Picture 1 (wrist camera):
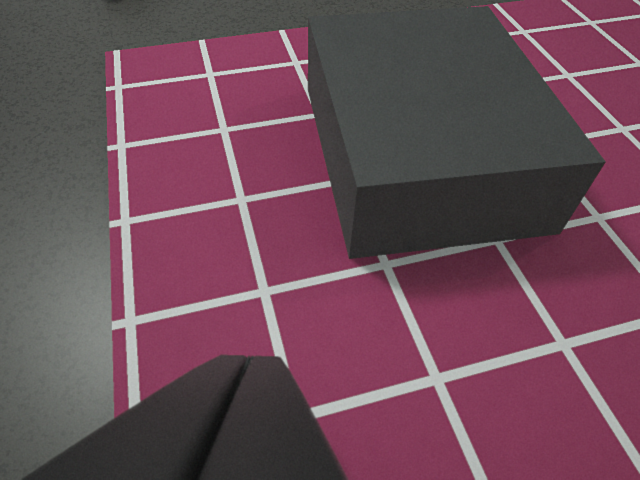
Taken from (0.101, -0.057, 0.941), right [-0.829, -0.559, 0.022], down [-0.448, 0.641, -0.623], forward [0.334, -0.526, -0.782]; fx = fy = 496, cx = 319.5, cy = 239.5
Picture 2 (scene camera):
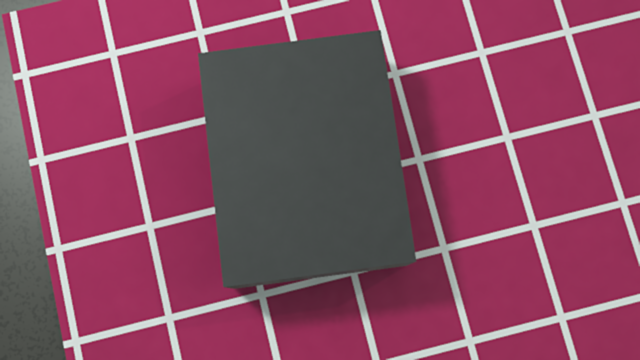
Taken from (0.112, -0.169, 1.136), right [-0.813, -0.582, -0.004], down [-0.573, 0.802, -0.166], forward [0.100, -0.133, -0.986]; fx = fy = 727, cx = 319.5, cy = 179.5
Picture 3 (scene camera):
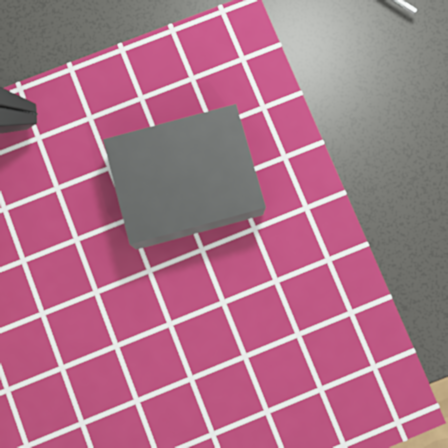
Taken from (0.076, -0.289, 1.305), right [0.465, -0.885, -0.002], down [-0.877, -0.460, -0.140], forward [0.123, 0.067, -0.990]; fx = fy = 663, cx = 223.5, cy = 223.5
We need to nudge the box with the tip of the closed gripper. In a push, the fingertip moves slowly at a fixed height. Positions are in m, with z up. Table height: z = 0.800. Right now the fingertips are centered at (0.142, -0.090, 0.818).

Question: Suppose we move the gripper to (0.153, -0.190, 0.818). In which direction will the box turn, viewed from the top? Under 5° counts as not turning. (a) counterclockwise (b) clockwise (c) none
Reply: c

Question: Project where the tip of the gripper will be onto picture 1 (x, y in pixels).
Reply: (400, 152)

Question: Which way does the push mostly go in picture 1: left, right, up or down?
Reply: up

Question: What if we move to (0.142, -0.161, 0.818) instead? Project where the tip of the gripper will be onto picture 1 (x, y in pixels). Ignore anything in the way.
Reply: (386, 214)

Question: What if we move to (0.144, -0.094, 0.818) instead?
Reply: (255, 366)

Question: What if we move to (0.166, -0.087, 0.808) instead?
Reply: (181, 360)

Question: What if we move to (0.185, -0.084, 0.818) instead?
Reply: (115, 316)

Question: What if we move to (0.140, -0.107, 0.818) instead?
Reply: (295, 336)

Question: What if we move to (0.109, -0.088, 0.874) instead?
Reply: (385, 367)
